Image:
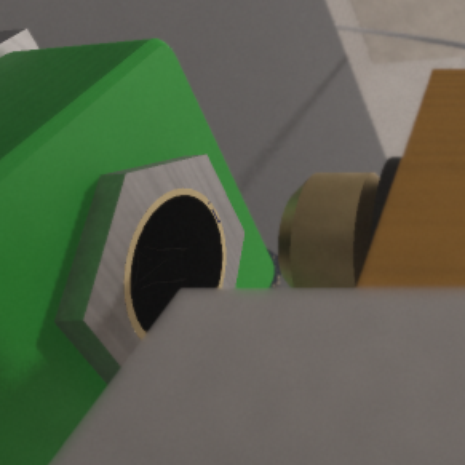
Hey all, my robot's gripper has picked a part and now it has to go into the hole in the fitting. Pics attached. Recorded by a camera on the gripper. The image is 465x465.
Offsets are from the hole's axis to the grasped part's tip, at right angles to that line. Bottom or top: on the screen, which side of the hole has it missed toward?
top

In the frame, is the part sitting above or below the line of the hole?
Above

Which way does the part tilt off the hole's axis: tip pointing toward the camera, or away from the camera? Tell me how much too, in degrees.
Toward, 4°

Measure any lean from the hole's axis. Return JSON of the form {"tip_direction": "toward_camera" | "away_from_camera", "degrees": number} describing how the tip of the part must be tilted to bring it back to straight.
{"tip_direction": "away_from_camera", "degrees": 4}

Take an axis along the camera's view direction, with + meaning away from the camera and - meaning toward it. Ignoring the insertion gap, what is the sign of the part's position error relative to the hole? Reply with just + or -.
+

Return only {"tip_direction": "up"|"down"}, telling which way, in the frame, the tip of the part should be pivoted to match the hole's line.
{"tip_direction": "down"}

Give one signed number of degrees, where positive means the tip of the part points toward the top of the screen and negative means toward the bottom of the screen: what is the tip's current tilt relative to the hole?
4
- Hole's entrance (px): (181, 266)
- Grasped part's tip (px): (296, 236)
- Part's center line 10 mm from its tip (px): (363, 236)
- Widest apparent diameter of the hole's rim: 150 px
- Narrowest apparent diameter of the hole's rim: 90 px
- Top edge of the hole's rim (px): (186, 195)
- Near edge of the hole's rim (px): (130, 271)
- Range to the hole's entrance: 9.1 cm
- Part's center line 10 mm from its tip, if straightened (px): (362, 231)
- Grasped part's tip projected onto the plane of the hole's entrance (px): (210, 242)
